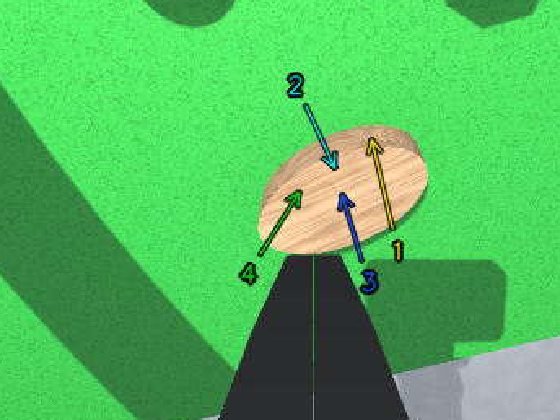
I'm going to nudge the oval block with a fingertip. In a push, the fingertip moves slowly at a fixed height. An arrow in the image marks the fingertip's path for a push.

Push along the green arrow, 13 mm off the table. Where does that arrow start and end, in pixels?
From (260, 254) to (299, 192)

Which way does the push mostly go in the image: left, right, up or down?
up

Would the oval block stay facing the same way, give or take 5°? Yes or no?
No
